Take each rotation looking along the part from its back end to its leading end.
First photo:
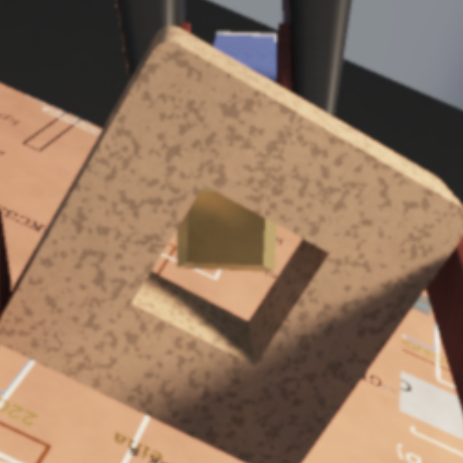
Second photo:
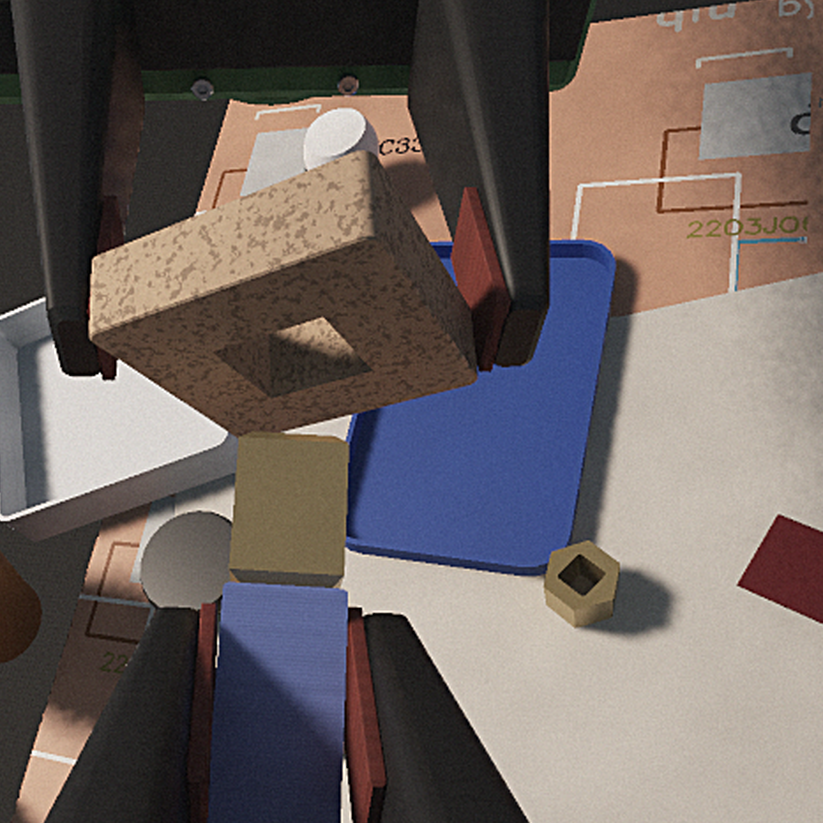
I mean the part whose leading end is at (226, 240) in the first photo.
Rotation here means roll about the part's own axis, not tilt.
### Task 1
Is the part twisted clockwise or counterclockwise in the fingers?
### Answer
clockwise
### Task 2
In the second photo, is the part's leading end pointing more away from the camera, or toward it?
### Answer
toward
